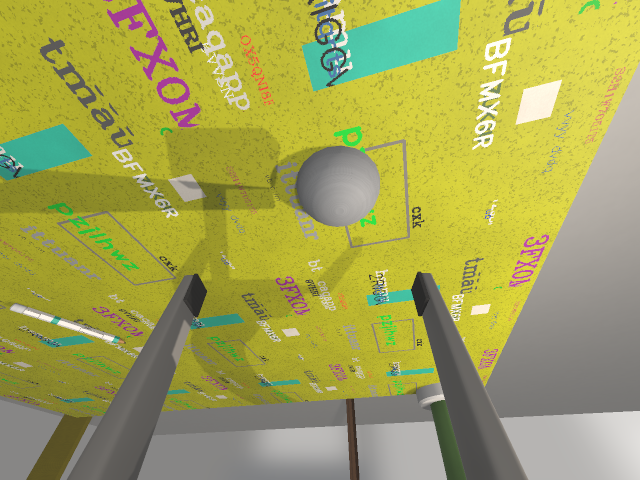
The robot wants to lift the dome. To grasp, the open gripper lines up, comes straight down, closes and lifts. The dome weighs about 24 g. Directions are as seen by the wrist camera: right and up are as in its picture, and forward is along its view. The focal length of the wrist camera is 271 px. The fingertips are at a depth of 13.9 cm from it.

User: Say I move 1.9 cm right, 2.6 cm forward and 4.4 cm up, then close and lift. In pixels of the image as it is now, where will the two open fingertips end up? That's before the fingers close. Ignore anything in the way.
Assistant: (251, 204) and (430, 201)

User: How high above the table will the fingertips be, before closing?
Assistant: 1.7 cm

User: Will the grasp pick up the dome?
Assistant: No

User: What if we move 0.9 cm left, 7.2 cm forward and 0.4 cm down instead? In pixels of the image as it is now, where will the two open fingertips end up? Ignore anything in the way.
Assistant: (231, 273) and (370, 272)

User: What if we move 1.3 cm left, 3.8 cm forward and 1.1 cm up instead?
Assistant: (207, 257) and (373, 255)

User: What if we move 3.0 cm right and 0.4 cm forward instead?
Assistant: (261, 281) and (467, 279)

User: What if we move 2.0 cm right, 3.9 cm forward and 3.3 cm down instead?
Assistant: (258, 323) and (423, 323)

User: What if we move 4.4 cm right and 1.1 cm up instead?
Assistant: (288, 261) and (501, 259)

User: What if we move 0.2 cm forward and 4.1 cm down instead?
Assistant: (204, 359) and (412, 359)
